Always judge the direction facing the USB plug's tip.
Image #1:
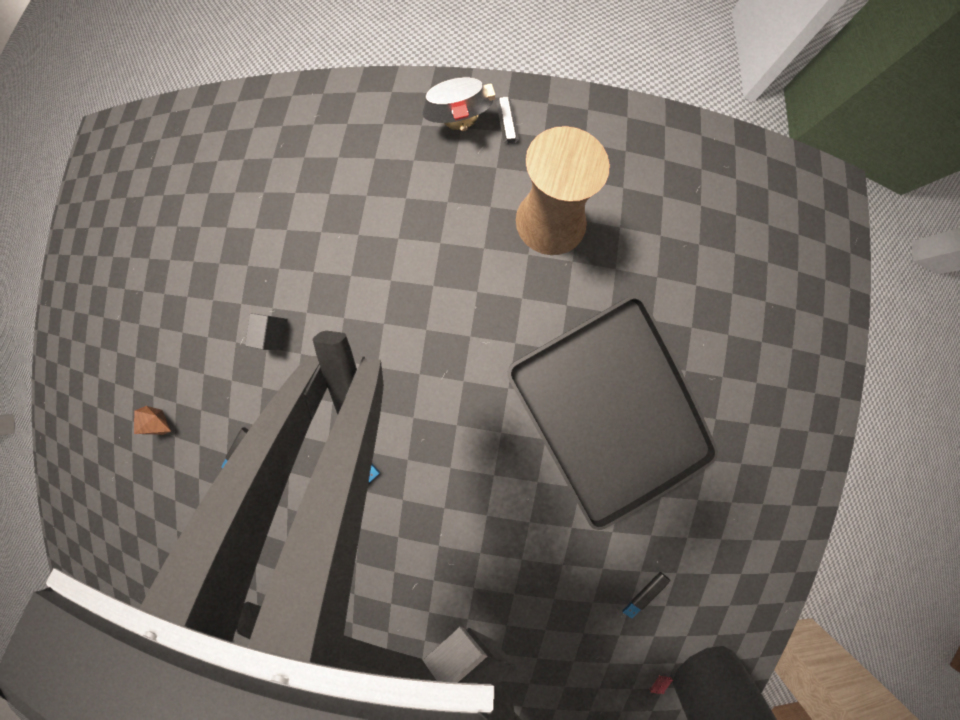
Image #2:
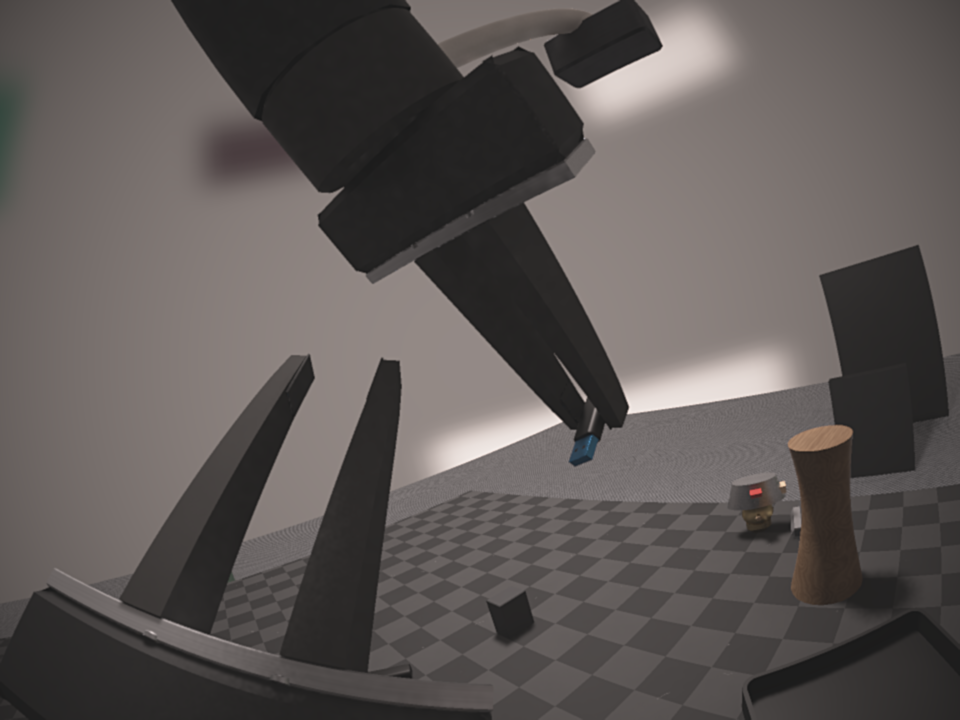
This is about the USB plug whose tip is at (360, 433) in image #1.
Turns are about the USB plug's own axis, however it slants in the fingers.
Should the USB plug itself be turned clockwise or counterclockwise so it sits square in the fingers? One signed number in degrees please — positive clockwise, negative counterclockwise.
+18
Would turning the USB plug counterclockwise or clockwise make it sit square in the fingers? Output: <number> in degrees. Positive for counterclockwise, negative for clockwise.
-18
